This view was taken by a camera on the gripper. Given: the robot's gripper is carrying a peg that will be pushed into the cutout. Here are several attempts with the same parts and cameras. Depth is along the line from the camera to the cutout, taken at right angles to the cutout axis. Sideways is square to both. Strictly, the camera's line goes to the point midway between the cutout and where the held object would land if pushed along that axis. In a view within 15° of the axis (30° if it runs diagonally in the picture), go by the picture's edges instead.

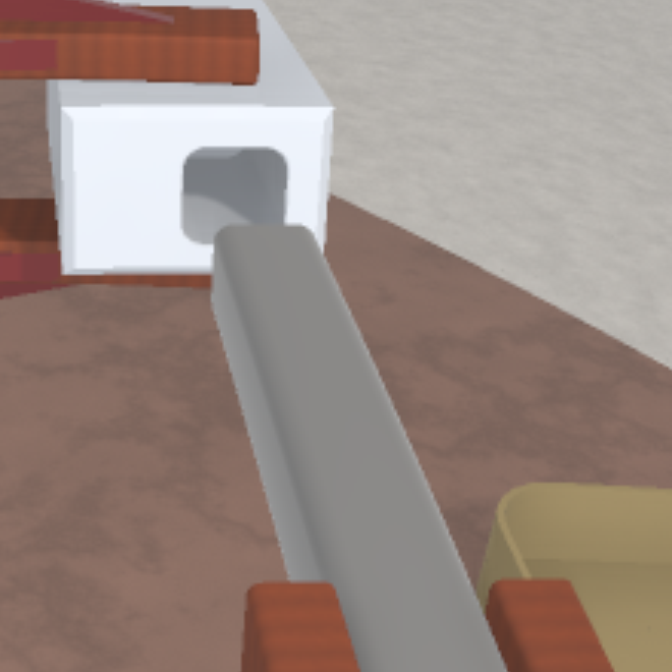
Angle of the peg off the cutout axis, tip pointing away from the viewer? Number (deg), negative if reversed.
0.0
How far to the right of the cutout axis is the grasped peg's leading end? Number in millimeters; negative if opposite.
0
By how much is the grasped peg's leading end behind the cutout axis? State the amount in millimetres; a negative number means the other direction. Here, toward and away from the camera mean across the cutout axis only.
0
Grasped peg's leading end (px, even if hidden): [262, 269]

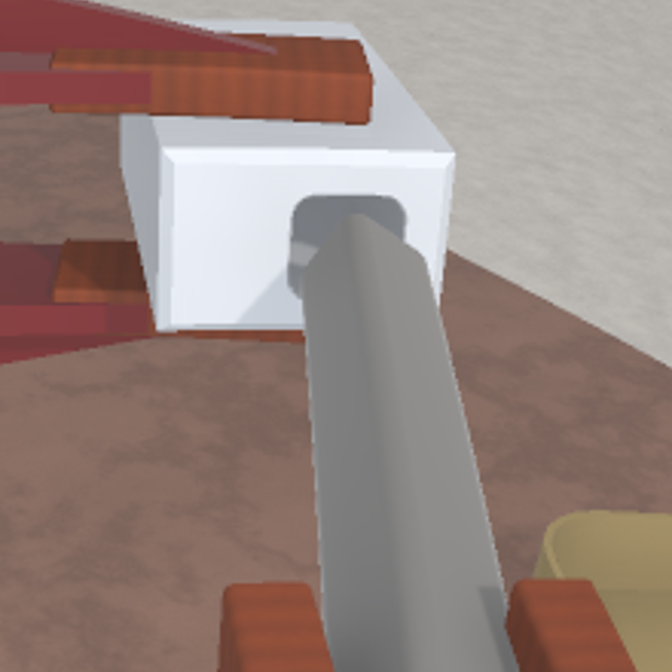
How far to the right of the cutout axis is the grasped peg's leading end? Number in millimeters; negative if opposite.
1
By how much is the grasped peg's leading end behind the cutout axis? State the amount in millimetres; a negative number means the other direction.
1
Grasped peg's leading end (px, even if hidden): [363, 270]

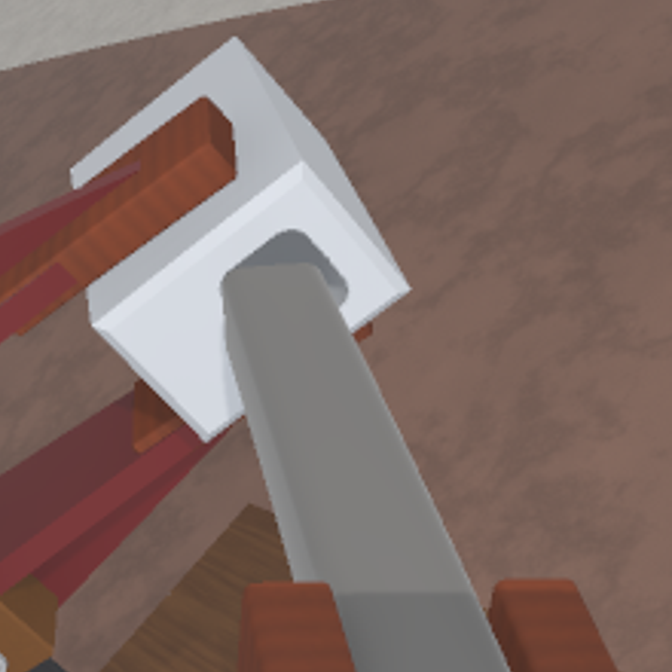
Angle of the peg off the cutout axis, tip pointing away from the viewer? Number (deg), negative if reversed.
4.1
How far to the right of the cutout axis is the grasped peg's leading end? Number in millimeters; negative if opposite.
-2
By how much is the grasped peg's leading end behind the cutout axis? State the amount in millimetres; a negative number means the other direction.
-5
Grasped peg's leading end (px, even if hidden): [273, 311]

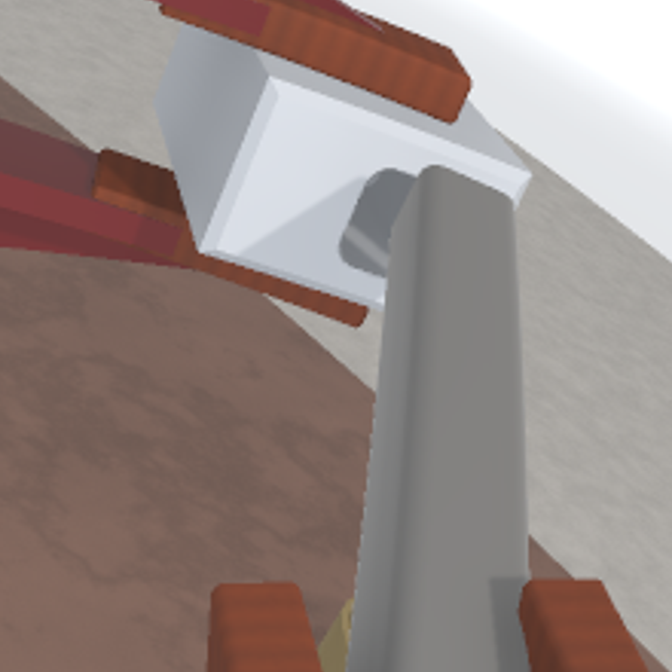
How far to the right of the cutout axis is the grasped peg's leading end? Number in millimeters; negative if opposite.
5
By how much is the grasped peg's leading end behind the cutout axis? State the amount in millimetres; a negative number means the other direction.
-2
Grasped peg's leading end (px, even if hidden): [452, 219]

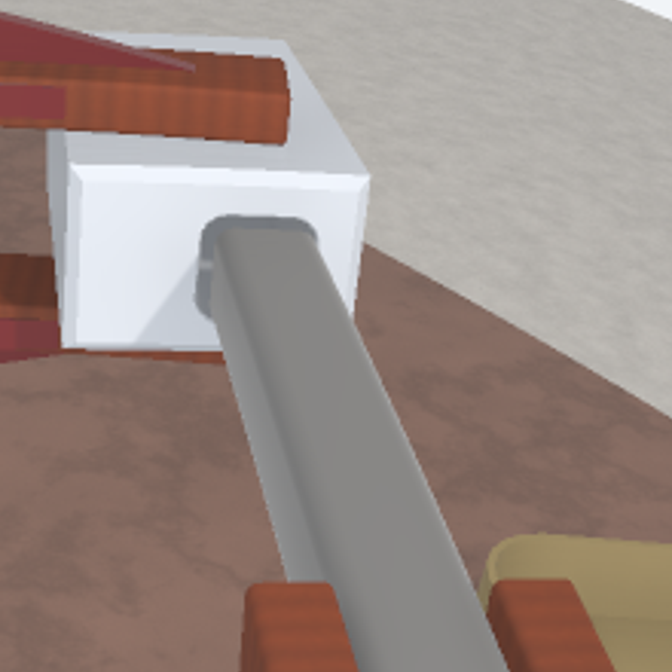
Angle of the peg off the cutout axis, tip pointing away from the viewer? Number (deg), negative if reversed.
0.4
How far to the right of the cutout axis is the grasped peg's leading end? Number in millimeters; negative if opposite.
0
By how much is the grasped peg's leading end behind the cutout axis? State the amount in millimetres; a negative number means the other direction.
0
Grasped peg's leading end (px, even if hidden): [262, 274]

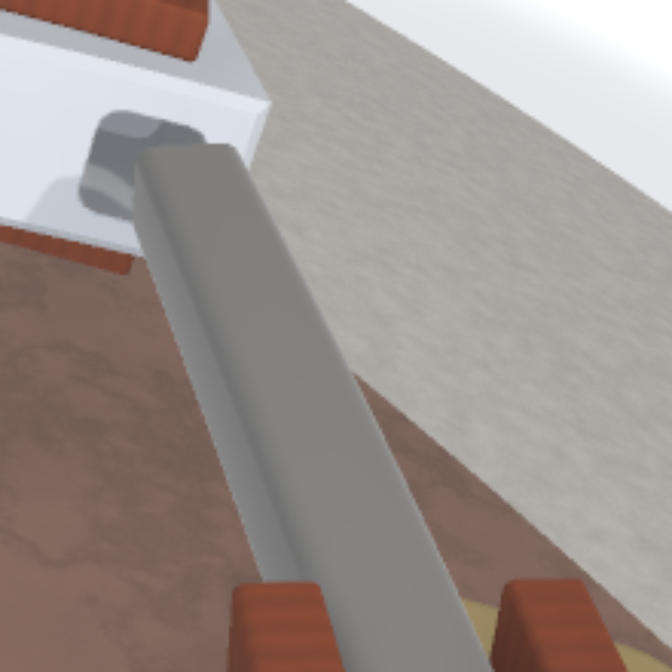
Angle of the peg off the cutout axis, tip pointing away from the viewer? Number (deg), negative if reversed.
-9.6
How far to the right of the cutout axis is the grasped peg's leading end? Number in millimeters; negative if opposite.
4
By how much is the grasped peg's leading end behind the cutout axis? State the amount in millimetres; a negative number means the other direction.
-1
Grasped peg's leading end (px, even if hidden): [185, 189]
